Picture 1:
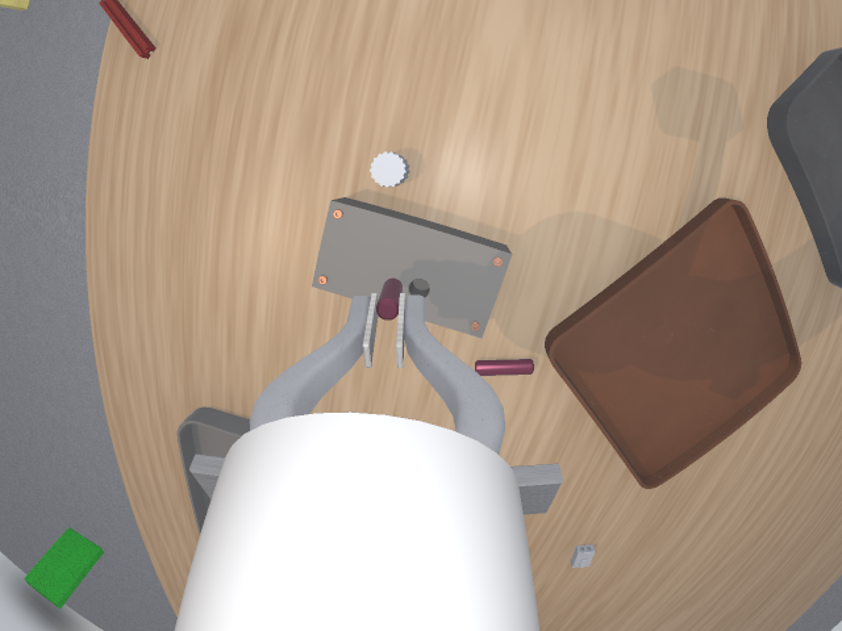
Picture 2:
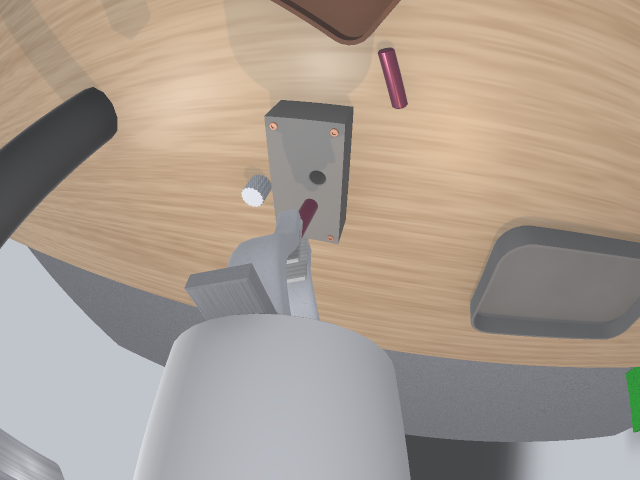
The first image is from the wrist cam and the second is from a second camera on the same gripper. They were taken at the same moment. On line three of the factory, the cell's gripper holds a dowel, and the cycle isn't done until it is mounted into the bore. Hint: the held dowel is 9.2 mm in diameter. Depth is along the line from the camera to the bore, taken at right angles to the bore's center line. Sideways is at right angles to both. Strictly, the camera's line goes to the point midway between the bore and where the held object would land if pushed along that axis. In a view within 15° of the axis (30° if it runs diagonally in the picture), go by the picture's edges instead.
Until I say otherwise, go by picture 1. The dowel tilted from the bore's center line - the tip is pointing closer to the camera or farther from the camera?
farther
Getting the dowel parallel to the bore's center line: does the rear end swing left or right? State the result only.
left
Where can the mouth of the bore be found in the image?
(419, 289)
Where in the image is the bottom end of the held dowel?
(393, 287)
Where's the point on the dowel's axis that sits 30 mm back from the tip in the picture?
(388, 307)
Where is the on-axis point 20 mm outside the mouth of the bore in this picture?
(414, 301)
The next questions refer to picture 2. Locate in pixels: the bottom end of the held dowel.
(311, 204)
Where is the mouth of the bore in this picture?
(317, 178)
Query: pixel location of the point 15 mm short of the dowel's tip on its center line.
(303, 218)
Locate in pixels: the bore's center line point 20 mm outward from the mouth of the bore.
(307, 198)
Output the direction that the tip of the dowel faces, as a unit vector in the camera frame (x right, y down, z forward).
[0.29, -0.62, 0.73]
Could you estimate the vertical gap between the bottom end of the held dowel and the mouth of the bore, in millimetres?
11.0 mm
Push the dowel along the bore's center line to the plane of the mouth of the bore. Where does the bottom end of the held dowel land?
(316, 193)
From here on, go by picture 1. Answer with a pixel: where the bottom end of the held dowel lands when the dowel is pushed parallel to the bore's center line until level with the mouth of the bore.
(396, 281)
